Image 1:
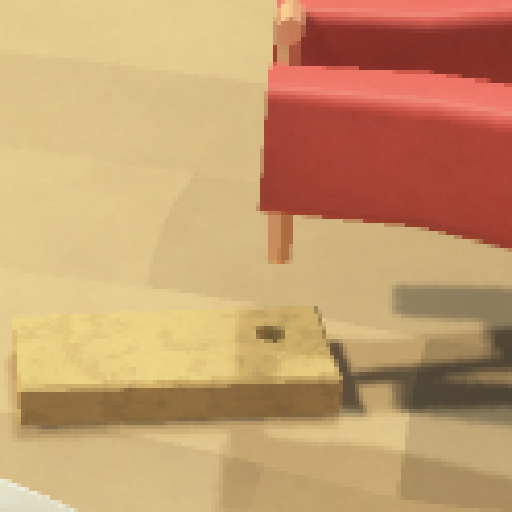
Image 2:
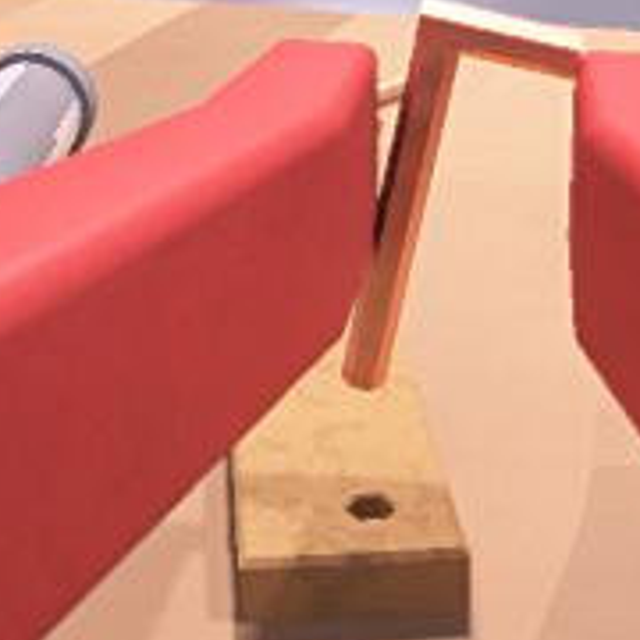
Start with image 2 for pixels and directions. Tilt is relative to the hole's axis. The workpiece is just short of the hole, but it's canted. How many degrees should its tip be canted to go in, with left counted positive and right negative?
-11.6°
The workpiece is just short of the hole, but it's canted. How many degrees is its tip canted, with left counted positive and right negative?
+11.6°
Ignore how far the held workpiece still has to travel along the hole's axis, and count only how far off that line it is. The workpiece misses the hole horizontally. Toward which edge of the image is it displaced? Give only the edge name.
left
